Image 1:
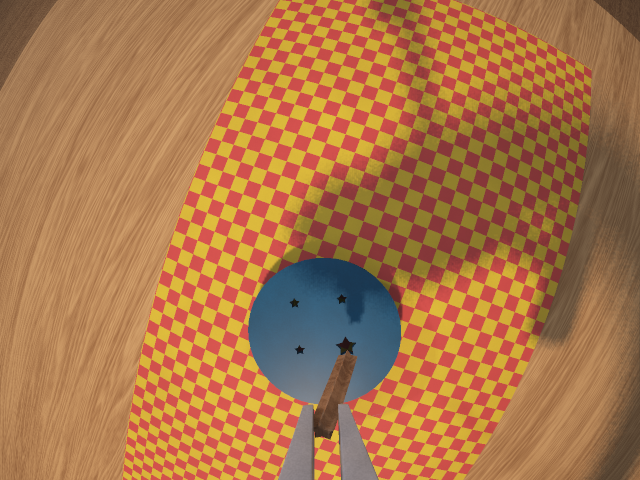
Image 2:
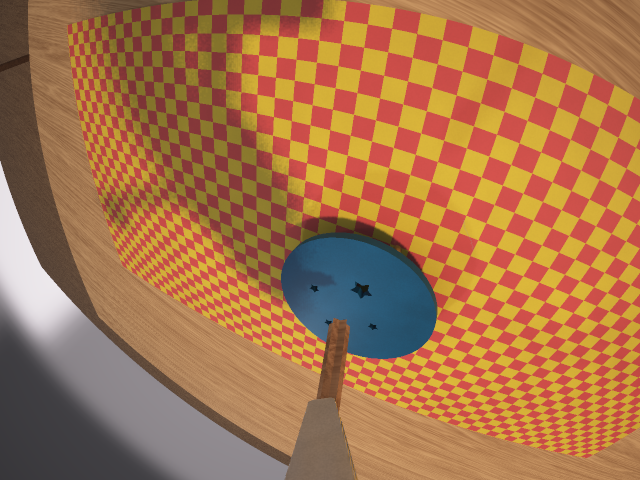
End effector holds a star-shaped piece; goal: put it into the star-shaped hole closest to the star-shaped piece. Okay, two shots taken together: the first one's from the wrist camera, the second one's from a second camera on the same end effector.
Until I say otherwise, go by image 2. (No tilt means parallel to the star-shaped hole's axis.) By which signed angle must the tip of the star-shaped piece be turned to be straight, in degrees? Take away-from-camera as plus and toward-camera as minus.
+2°
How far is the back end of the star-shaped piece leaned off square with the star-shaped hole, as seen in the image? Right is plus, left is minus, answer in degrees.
17°
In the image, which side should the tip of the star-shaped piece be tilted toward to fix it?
Right
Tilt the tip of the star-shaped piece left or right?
Right
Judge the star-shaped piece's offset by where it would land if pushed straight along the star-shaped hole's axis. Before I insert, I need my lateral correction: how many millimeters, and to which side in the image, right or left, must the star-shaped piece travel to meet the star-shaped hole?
2 mm, right
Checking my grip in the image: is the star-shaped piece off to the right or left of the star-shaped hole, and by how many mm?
Left, 2 mm
